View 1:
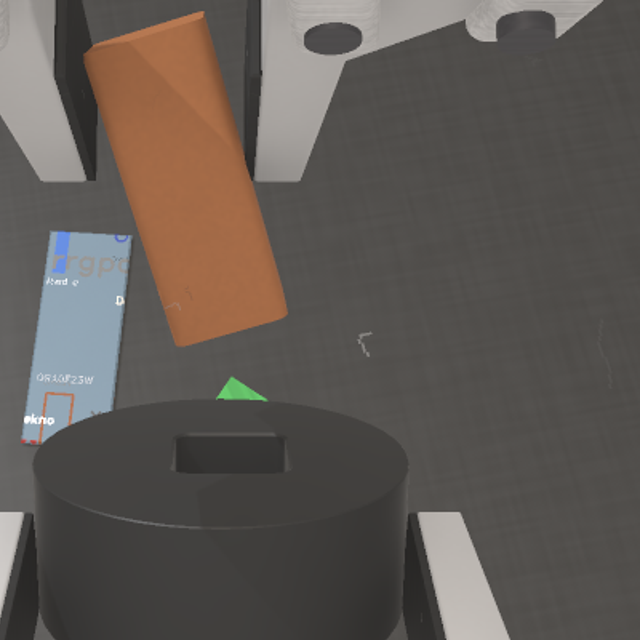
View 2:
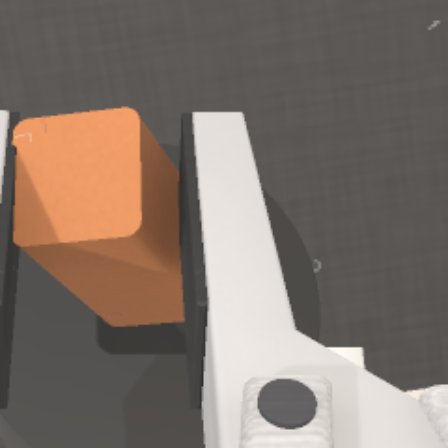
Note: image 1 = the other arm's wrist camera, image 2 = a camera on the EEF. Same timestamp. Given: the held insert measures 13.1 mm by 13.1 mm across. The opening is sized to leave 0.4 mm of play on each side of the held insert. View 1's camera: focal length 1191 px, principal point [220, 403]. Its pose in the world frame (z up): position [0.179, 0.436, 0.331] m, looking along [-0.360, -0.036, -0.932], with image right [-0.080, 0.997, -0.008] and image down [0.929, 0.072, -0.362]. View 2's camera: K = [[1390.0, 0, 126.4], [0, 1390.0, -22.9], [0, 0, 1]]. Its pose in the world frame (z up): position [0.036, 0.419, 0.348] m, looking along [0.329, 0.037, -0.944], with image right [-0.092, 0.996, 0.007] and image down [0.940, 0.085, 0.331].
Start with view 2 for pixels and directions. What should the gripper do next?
Tilt the held insert's back end 16° right and 6° away from the camera, pivoting on its tip. Move the held insert 2.3 mm away from the camera. Then guide it straight in.
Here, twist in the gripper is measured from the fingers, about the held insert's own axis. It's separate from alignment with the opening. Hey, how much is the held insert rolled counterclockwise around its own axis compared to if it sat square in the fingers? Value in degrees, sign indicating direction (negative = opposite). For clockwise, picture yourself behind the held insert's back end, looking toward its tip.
1
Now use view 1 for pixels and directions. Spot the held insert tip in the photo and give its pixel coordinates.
[230, 315]
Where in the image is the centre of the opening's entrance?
[230, 452]
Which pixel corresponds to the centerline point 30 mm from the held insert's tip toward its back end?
[151, 56]
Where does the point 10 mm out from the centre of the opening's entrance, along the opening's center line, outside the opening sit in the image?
[230, 373]
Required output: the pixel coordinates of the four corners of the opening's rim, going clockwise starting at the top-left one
[175, 433], [284, 433], [290, 472], [171, 472]
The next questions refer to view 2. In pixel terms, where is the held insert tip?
[157, 267]
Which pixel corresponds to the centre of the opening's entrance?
[152, 298]
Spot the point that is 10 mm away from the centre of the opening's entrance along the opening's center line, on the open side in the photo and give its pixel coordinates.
[155, 271]
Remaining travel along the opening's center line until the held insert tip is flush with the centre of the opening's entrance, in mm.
17.6 mm
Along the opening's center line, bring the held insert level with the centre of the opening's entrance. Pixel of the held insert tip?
[152, 316]
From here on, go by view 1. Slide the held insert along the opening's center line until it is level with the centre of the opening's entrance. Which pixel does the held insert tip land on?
[230, 458]
